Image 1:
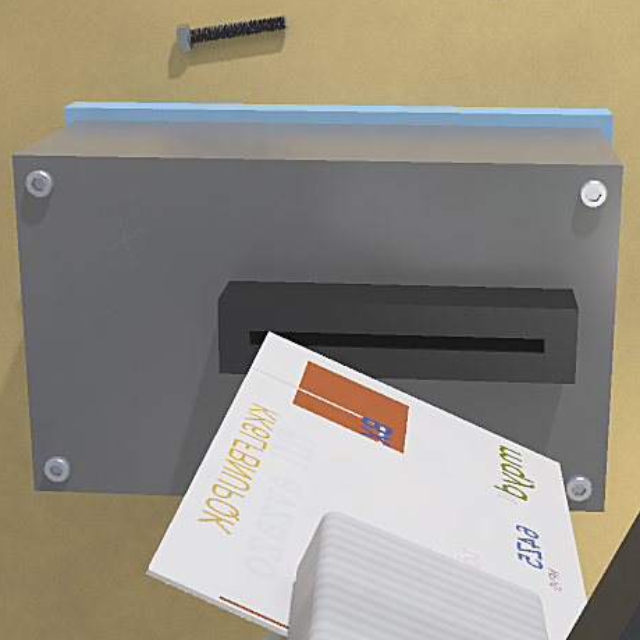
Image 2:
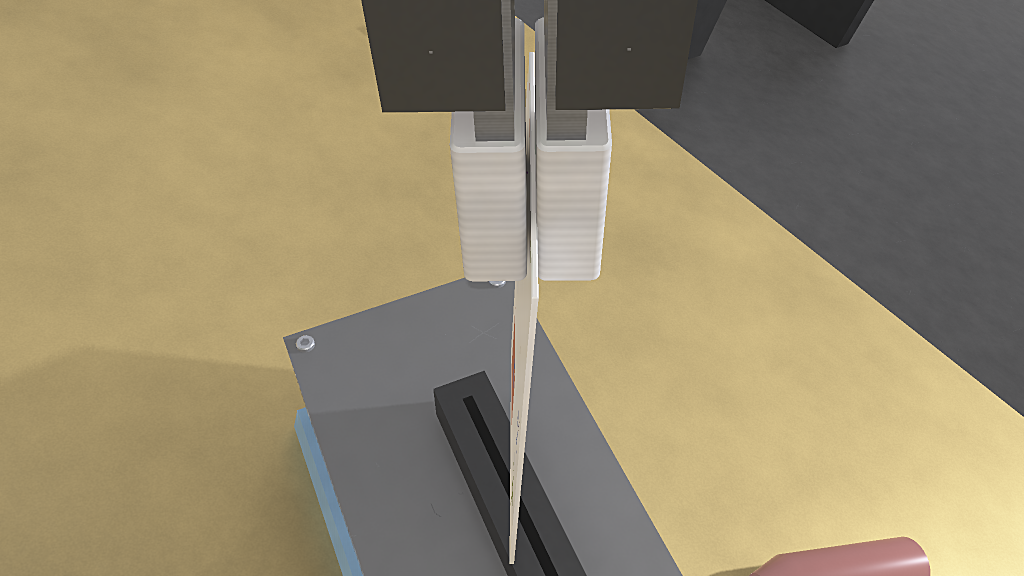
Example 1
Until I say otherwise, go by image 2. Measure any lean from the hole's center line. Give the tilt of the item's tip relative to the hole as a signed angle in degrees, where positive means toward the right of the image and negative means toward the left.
-2.0°

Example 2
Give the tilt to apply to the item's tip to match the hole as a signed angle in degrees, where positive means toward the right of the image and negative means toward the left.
+2.0°

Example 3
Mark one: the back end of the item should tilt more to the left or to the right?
left

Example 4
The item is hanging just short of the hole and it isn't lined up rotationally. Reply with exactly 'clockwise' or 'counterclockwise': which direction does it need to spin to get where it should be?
counterclockwise

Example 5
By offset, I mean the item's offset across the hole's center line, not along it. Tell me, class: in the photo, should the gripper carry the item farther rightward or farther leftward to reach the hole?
It should carry it farther leftward.

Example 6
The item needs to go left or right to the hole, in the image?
Left

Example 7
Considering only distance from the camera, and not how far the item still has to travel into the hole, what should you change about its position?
Move it farther from the camera

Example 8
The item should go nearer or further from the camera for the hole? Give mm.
Further, 4.4 mm.

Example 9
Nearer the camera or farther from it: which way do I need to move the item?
Farther from it.
